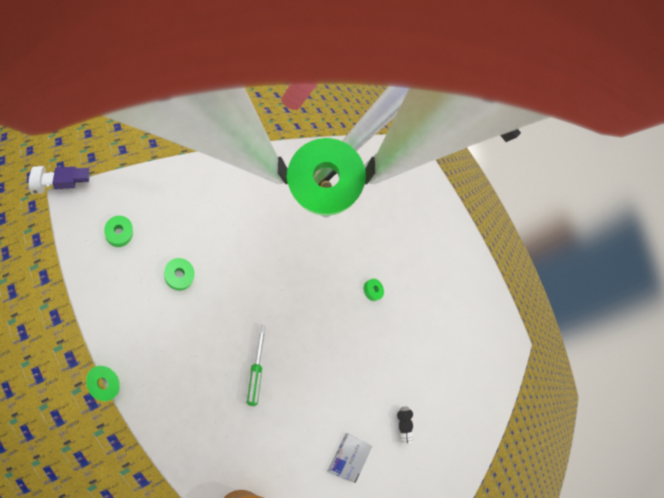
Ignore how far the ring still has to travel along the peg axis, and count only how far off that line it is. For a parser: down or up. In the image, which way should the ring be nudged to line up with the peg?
down

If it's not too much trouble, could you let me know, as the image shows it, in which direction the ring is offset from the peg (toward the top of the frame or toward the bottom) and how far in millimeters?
Toward the top of the frame, 3 mm

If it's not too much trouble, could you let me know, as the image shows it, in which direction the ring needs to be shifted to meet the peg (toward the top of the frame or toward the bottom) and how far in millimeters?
Toward the bottom of the frame, 3 mm
